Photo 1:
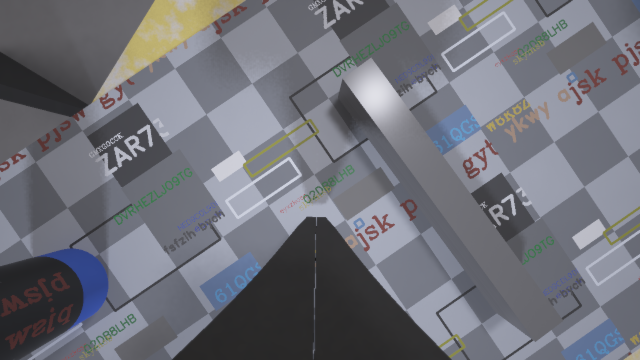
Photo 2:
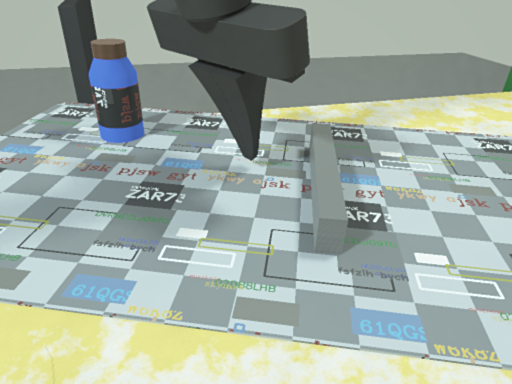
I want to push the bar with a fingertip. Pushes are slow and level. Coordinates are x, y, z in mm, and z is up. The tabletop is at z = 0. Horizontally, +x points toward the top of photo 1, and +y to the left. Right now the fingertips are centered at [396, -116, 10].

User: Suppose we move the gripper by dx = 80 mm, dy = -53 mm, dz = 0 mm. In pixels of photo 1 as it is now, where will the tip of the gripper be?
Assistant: [410, 77]

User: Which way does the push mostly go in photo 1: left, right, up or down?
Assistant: up

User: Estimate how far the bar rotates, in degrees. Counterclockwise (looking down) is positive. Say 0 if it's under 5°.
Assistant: -24
